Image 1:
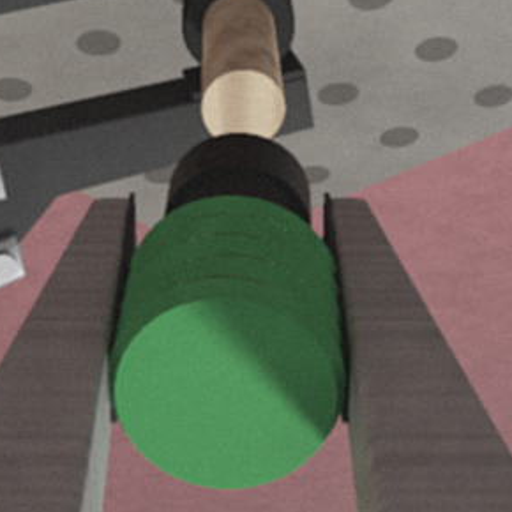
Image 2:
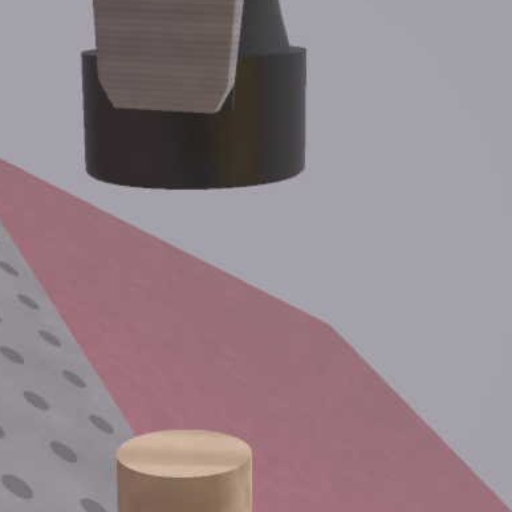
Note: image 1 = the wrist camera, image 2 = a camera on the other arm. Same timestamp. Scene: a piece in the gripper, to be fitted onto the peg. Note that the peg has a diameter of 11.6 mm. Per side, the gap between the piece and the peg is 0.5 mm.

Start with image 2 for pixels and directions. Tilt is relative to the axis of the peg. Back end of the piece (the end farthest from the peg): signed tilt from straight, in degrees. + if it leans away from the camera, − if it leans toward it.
-3°
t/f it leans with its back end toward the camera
true
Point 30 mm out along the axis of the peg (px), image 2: (179, 98)
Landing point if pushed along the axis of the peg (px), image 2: (198, 457)
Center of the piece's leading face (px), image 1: (239, 196)
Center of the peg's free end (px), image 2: (184, 452)
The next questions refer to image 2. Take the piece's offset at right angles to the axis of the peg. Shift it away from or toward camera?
Away
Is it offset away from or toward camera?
Toward
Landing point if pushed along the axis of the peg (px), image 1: (235, 118)
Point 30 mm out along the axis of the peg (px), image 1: (249, 207)
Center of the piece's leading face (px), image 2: (195, 170)
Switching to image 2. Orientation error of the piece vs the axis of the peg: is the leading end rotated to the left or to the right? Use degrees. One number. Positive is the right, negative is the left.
0
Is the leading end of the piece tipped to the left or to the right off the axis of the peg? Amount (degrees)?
0 degrees
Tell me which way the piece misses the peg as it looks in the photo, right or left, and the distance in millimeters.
Right, 1.2 millimeters
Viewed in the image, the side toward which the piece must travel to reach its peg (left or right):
Left
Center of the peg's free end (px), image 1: (243, 108)
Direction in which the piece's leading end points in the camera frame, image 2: [0.02, 0.97, 0.25]
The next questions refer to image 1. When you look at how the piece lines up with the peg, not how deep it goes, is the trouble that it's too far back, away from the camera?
Yes
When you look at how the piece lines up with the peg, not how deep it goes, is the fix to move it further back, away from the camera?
No
